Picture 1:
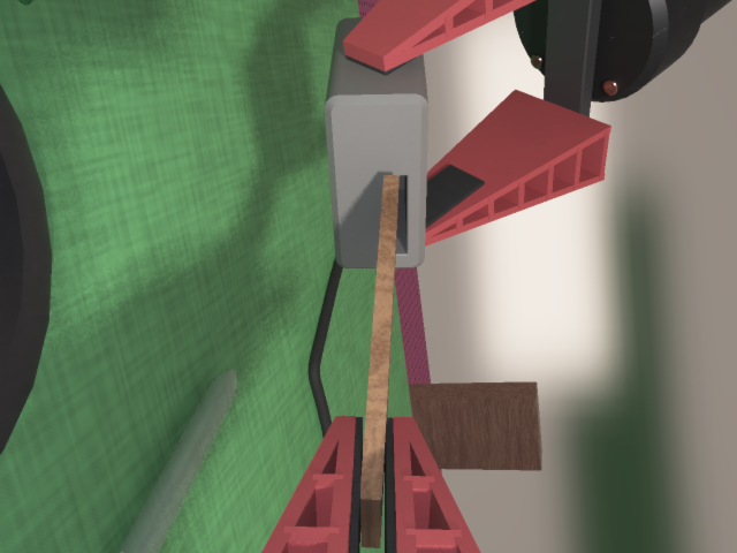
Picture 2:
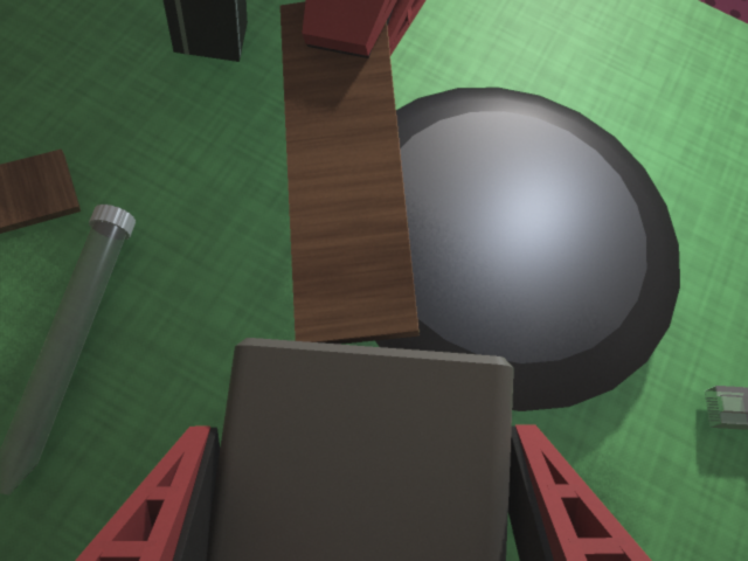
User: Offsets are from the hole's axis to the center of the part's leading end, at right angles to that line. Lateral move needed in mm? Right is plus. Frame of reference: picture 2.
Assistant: -3.9 mm
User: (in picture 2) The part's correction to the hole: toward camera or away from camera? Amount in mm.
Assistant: Toward camera, 1.3 mm.
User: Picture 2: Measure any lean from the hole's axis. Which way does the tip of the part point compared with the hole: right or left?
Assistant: Right
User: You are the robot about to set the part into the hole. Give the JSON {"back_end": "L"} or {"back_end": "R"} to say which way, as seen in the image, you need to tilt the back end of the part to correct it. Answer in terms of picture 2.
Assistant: {"back_end": "R"}
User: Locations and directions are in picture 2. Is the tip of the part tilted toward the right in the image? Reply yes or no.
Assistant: yes
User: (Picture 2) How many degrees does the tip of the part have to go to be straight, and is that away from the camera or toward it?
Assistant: 4°, away from the camera
